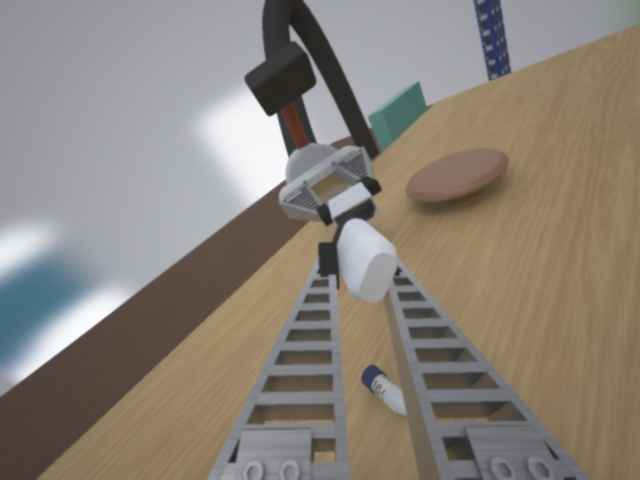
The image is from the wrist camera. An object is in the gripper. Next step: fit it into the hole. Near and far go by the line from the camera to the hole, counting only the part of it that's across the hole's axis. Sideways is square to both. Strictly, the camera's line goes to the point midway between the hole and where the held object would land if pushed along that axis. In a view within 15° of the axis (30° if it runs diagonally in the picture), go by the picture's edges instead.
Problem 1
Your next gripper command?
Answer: Swing the object's back end 8 degrees left and 5 degrees to the far side, pivoting on its tip. Roll it 39 degrees clockwise, as seen from its back end. Shift the object 10.3 mm right and 1.7 mm to the near side. Then guide it straight in.

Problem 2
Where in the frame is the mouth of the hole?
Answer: (356, 216)

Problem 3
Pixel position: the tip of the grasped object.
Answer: (344, 234)

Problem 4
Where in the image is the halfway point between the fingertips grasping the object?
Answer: (354, 247)

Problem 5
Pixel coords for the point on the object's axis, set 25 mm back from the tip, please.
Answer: (356, 249)

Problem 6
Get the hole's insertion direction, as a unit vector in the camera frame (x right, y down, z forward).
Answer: [-0.04, -0.43, 0.90]

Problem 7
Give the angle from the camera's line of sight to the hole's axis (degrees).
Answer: 23

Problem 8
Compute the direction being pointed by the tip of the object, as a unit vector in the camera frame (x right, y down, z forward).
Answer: [-0.13, -0.31, 0.94]

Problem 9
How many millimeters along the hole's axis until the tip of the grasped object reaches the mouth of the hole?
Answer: 13.4 mm

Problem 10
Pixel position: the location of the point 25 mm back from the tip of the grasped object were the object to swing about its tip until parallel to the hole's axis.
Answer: (351, 256)

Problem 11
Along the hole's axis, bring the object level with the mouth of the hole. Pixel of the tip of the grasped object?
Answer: (341, 225)

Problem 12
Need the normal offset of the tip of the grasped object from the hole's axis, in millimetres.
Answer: 10.4
